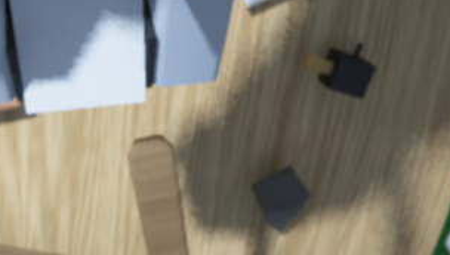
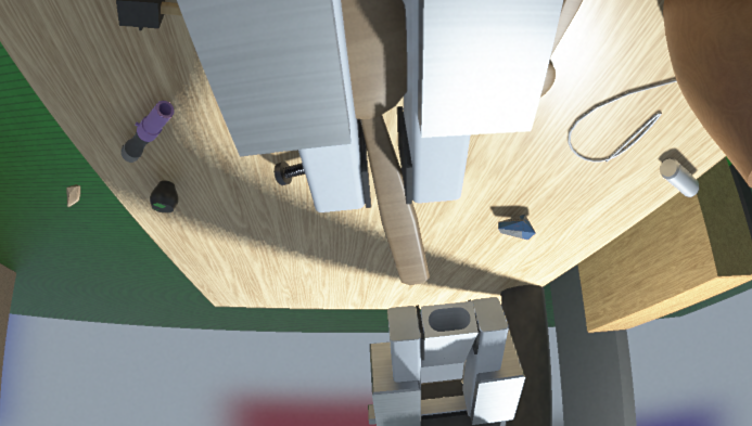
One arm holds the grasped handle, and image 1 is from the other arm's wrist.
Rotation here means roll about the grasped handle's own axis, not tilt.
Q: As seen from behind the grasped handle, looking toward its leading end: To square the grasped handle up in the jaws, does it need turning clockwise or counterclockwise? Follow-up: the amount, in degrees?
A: 0°
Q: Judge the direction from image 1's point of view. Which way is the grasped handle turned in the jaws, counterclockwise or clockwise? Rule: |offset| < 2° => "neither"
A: neither
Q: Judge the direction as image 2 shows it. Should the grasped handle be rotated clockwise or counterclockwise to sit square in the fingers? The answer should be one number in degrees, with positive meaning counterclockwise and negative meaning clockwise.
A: 0
